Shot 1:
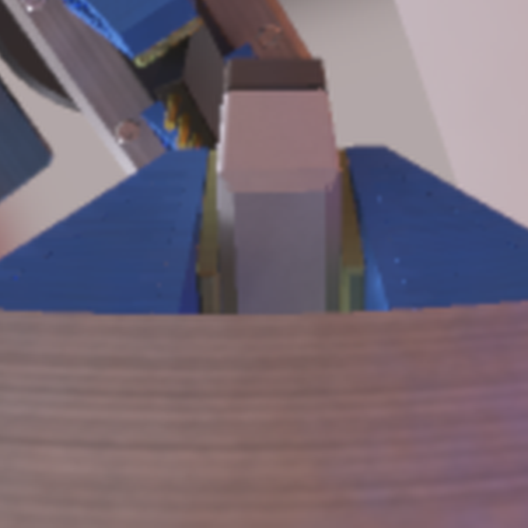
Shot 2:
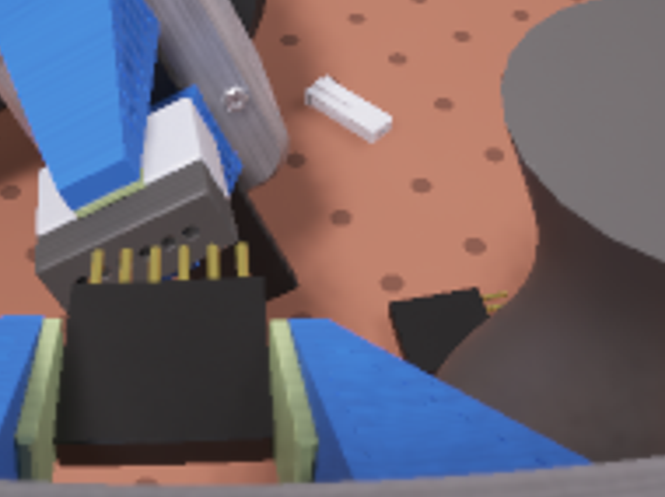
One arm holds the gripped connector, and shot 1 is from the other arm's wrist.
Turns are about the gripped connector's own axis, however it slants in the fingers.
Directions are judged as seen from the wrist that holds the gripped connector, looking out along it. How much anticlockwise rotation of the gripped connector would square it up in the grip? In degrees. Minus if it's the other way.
-5

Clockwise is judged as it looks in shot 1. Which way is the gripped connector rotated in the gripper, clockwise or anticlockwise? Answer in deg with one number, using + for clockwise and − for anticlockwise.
+5

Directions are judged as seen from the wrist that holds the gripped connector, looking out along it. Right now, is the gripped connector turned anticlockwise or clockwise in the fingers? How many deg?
5° anticlockwise

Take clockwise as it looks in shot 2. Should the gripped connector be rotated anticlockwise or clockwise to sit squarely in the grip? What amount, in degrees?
5° clockwise
